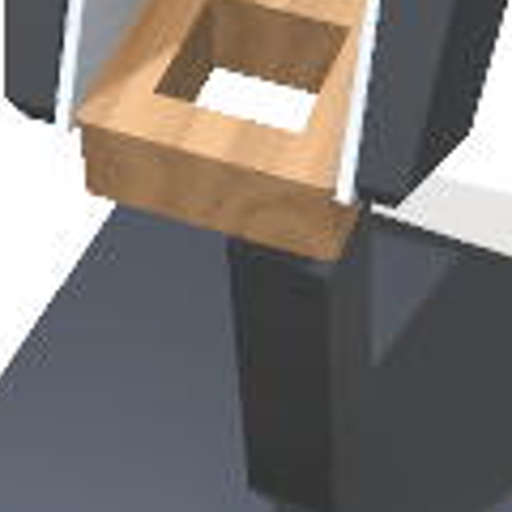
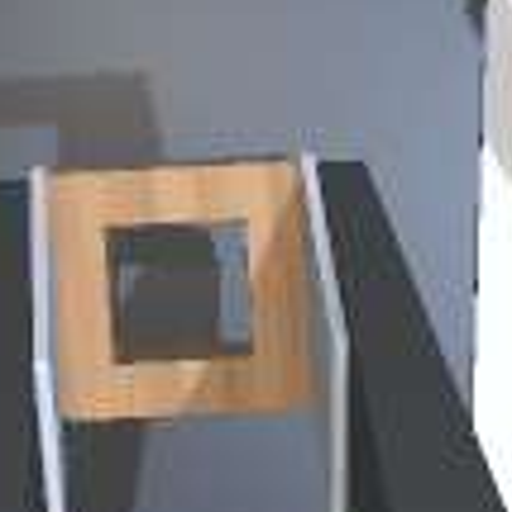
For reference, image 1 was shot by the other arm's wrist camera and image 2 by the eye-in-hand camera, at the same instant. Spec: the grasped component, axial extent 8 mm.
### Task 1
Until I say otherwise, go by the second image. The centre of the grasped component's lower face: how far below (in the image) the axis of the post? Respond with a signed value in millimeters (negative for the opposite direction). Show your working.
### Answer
Leading end at (180,278), post at (169,316)
Gap along the axis ≈ 15.4 mm
Pushed straight on, it lands at (177,258)
Its miss has a component of 58.4 px toward the top of the picture
Scale that way ≈ 11.31 px/mm
Offset = 58.4 / 11.31 = 5.2 mm
=> -5.2
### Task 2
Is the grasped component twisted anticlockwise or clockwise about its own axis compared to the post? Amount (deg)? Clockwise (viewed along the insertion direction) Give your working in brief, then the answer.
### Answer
Across its leading end, its midline runs from (59,285) to (299,271)
Matched to the post, that would run from (59,276) to (299,280)
So it's rolled about 5° anticlockwise
=> 5 degrees anticlockwise
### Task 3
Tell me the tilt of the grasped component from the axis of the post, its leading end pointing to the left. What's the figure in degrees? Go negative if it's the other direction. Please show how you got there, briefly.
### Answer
Leading end at (180,278)
10 mm back along its center line: (178,295)
If it were straight, that would be at (182,293)
The difference has a component of 3.4 px to the left
At about 13.26 px/mm, that's 3.4 / 13.26 = 0.3 mm
Its tail end leans asin(0.3 / 10) = 2° that way, so its leading end points to the right
=> -2
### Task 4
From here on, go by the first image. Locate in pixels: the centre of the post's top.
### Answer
(299,221)
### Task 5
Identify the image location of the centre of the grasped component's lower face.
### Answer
(256,135)
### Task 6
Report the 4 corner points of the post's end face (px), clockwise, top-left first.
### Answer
(273,167), (371,199), (327,278), (225,243)
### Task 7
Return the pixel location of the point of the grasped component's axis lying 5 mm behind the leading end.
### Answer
(255,89)
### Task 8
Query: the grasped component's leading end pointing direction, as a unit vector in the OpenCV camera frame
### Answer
[-0.05, 0.68, 0.74]
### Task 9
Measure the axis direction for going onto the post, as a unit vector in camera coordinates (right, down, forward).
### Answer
[-0.02, 0.67, 0.74]
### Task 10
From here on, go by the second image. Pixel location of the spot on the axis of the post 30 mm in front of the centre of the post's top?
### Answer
(173,369)
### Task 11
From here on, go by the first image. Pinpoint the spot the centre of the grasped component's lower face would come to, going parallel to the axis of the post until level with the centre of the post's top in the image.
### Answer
(265,265)
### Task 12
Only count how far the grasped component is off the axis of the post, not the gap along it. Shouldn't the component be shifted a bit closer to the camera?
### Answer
No
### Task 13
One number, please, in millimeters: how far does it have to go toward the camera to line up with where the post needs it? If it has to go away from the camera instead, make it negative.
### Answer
-4.3 mm
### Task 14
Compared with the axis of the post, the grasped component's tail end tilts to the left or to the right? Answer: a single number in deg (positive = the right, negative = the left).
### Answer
2
